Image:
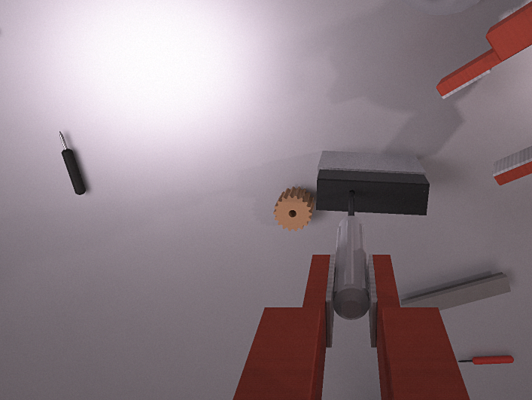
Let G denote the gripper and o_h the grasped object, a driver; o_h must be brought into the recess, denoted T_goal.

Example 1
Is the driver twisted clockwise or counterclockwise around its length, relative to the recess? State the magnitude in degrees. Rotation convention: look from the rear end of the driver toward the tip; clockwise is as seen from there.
Hard to tell from this view: somewhere between 27° clockwise and 17° counterclockwise. I'd look again from closer, or from another side.
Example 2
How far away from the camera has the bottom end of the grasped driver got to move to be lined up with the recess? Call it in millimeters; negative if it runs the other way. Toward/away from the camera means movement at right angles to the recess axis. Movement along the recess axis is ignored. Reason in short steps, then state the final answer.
Tip at (351, 194), recess at (352, 192)
Gap along the axis ≈ 3.5 mm
Pushed straight in, it lands at (351, 192)
Its miss has a component of 0.1 px away from the camera
Scale that way ≈ 1.4 px/mm
Offset = 0.1 / 1.4 = 0.1 mm
So: -0.1
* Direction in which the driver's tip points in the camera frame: [0.00, -0.23, 0.97]
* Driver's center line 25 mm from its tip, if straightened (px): (351, 208)
